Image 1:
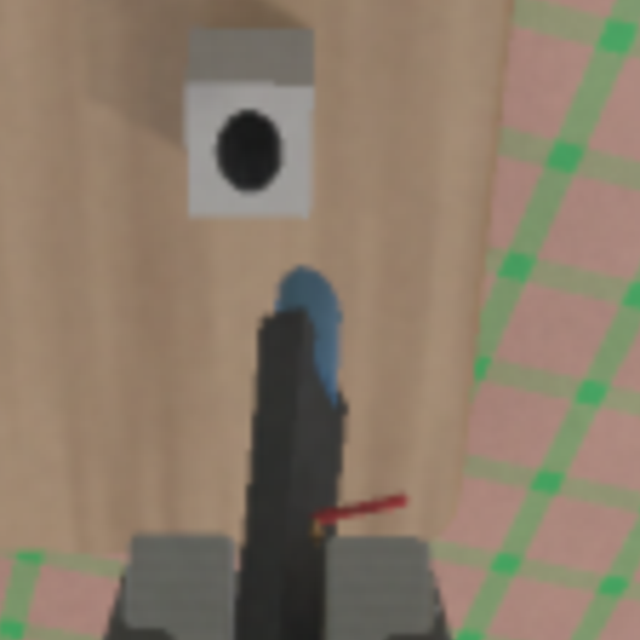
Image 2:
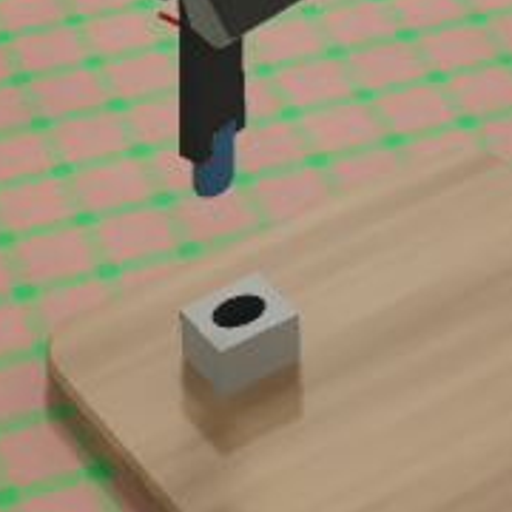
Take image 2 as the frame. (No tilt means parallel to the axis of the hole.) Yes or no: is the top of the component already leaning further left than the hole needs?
no
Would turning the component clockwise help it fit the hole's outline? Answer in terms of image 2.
Yes.
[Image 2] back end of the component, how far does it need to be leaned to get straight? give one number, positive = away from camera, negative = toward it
+2.0°
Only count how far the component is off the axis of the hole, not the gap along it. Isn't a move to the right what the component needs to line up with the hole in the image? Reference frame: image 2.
Yes
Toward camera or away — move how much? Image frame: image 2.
4.5 mm toward the camera.
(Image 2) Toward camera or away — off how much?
4.5 mm away from the camera.
